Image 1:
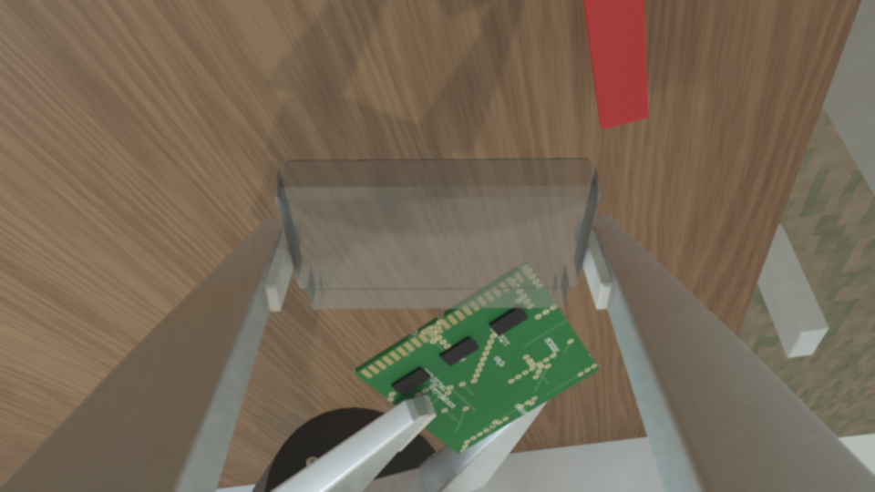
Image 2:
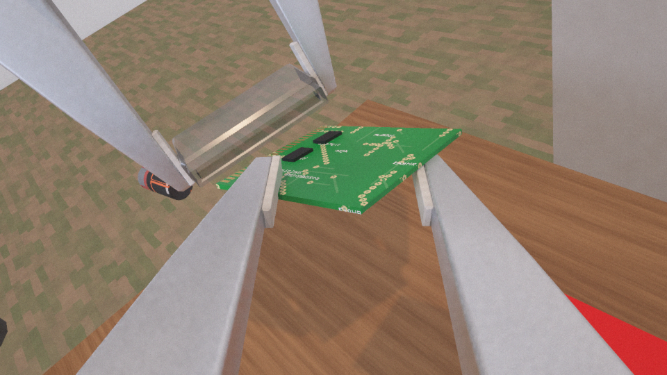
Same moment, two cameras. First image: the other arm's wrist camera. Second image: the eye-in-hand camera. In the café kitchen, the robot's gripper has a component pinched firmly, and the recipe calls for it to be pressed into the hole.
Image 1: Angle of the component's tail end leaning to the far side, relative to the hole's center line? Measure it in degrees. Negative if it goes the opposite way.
+1

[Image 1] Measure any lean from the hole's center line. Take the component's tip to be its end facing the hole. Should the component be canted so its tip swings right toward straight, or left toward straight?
Right

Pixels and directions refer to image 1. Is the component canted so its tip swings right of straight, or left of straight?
Left

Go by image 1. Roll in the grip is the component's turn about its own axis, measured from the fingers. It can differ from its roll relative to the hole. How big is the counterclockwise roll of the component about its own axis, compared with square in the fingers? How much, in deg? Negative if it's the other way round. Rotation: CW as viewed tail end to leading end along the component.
+17

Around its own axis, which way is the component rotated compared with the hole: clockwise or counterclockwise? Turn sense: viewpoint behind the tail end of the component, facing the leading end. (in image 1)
Clockwise

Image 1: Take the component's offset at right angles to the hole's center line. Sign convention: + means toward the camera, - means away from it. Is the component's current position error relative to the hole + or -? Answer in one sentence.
The error is -.

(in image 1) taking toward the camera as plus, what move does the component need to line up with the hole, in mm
+2.4 mm

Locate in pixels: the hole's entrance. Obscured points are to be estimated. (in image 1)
(438, 295)

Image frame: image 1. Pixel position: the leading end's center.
(438, 317)

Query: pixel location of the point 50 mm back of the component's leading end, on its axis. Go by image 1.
(523, 406)

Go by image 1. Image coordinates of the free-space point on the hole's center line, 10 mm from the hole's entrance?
(438, 323)

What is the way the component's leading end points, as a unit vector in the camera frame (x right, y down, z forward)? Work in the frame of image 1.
[-0.48, -0.57, -0.66]

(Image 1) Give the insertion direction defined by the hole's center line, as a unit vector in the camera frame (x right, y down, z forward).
[-0.01, -0.67, -0.74]

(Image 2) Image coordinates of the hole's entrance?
(261, 136)

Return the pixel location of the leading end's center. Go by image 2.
(274, 153)

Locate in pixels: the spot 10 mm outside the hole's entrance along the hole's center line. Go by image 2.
(269, 146)

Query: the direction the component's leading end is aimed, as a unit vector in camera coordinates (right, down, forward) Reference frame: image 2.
[-0.75, -0.11, 0.66]

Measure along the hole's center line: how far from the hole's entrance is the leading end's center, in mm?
11.3 mm

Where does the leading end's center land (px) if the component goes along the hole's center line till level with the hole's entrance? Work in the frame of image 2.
(264, 142)

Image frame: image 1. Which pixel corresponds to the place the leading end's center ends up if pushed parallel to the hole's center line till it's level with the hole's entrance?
(438, 286)

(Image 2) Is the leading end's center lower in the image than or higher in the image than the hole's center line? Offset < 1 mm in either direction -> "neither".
Lower

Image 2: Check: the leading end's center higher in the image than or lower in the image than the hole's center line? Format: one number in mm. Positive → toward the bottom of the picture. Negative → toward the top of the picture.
+2.1

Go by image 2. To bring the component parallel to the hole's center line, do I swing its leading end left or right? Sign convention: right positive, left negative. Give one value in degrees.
+25

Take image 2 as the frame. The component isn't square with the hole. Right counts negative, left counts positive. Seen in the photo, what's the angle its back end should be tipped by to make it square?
25°

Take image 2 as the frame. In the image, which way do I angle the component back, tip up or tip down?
Tip up

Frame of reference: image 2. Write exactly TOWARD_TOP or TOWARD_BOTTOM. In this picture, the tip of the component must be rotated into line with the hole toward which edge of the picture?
TOWARD_TOP

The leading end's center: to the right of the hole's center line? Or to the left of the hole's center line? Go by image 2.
Right

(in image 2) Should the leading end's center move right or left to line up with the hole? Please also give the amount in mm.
Left, 1.1 mm
